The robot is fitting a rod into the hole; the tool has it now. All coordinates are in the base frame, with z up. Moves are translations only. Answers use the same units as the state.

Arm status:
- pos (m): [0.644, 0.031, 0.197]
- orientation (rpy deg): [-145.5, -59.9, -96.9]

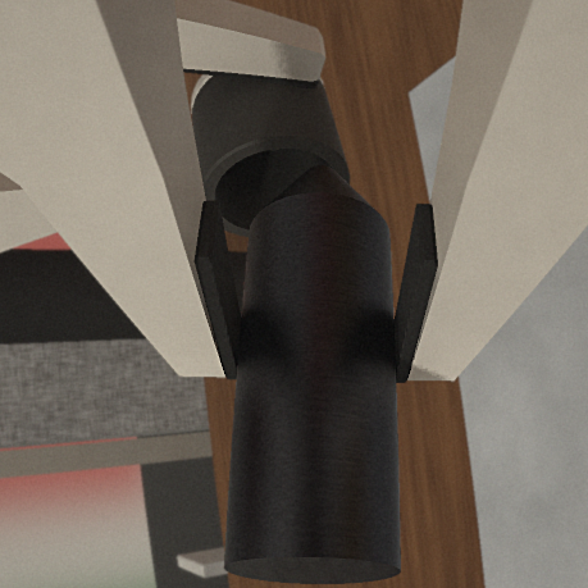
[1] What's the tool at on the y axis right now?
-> 0.031 m

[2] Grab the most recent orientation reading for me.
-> [-145.5, -59.9, -96.9]
